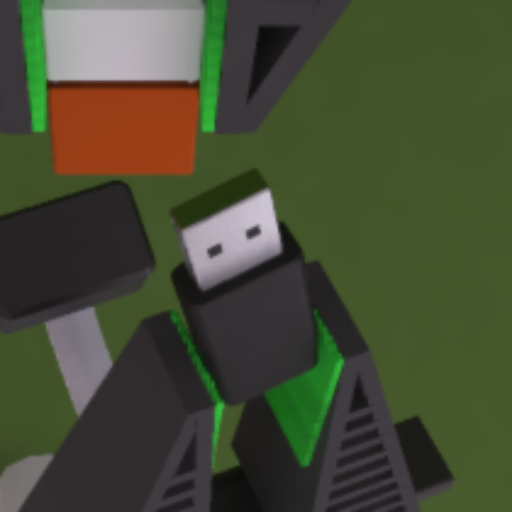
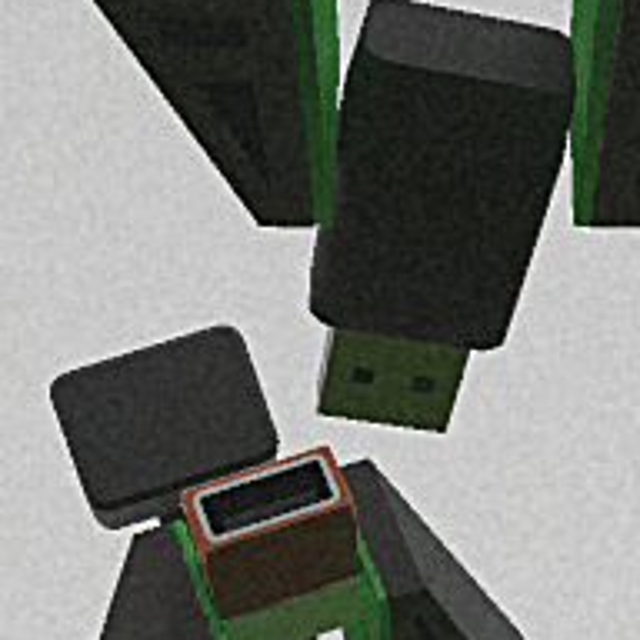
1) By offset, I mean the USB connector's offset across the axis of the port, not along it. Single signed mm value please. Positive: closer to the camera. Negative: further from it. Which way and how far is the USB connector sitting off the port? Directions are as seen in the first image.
-2.6
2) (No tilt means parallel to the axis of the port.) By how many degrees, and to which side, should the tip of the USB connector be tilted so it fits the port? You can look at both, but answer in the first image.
15° to the right
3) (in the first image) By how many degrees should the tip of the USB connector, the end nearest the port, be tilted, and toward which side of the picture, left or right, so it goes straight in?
15° to the right
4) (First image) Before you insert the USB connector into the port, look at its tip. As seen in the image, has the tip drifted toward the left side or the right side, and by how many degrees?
The left side, 15 degrees
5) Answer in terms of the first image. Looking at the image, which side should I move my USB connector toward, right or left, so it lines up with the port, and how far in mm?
Left, 11.4 mm
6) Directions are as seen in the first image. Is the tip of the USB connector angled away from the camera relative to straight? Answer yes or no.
yes
